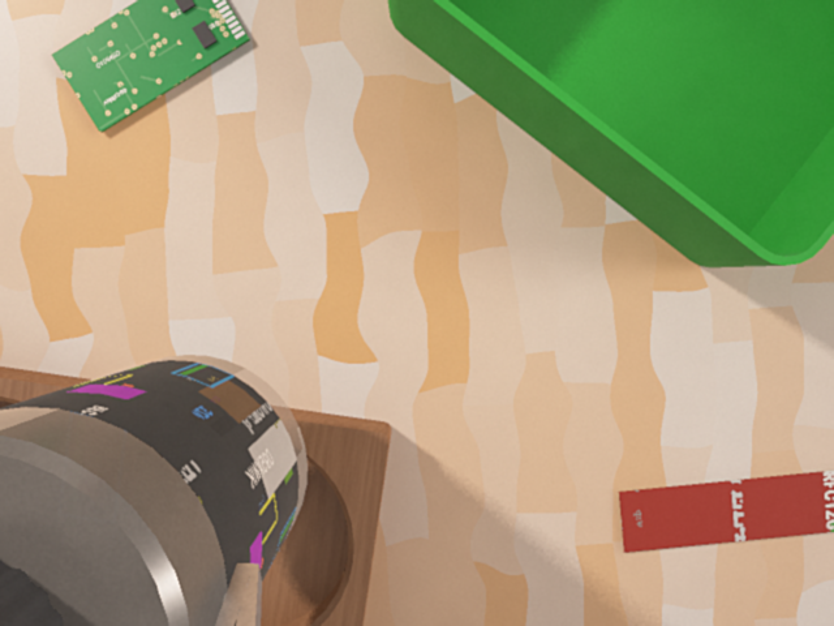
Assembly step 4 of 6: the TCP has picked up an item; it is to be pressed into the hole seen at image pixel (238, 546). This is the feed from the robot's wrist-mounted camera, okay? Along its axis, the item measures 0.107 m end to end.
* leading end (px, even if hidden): x=195, y=466
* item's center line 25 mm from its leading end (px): x=159, y=495
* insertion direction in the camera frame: [0.00, -0.05, 1.00]
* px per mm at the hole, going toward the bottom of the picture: 2.9
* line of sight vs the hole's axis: 27°
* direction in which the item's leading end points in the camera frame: [0.00, -0.05, 1.00]
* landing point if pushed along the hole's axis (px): x=226, y=441
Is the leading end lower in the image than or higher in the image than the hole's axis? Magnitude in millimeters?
36 mm higher
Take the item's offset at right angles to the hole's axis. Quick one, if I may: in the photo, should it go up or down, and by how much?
Down, 36 mm
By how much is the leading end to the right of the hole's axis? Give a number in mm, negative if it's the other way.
-3
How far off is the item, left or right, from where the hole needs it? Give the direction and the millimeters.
3 mm left
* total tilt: 0°
